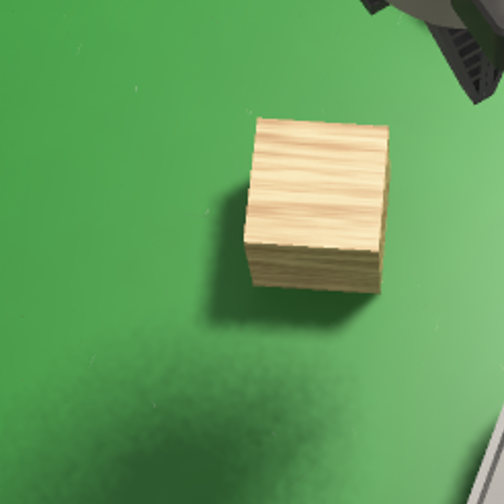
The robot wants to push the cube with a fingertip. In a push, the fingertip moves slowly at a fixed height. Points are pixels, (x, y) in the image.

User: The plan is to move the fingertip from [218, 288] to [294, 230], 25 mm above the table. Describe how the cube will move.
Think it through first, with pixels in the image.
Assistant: In the image, it goes mostly right.
The center of mass is at [320, 207].
The push's line passes through the center of mass.
Pushing right, through the center of mass, slides it with almost no turn.
Answer: It slides along with almost no turn.
